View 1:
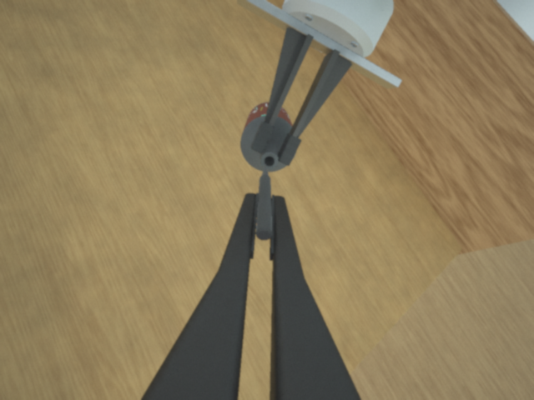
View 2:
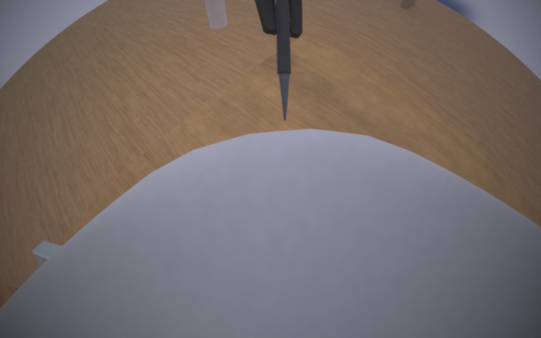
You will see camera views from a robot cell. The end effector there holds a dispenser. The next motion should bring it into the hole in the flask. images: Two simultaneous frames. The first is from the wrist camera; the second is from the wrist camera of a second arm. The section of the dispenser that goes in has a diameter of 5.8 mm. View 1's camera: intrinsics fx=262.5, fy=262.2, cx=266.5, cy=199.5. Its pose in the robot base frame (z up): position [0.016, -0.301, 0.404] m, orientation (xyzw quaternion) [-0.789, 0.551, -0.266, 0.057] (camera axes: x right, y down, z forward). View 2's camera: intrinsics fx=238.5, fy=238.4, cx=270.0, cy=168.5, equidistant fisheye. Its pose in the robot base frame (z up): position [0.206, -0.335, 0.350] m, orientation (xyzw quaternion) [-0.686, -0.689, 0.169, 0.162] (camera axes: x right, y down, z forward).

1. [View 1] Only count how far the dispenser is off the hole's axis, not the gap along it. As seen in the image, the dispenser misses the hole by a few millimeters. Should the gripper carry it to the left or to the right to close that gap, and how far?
To the right, 3.0 mm

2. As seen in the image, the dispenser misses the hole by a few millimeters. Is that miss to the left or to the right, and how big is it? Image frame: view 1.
To the left, 3.0 mm

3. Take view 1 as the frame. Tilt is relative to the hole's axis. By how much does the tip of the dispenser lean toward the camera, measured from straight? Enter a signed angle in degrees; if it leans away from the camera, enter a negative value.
2°
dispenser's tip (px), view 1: [265, 164]
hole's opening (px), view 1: [269, 161]
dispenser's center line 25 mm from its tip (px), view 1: [265, 179]
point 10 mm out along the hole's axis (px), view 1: [269, 165]
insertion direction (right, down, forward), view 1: [0.00, -0.47, 0.88]
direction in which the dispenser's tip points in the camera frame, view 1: [0.00, -0.49, 0.87]
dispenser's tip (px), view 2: [284, 120]
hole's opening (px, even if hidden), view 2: [278, 144]
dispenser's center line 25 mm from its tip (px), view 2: [284, 74]
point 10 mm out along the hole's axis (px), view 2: [278, 125]
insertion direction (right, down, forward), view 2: [0.00, 0.99, 0.14]
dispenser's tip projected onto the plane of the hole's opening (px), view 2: [284, 144]
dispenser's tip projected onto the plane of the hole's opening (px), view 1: [265, 159]
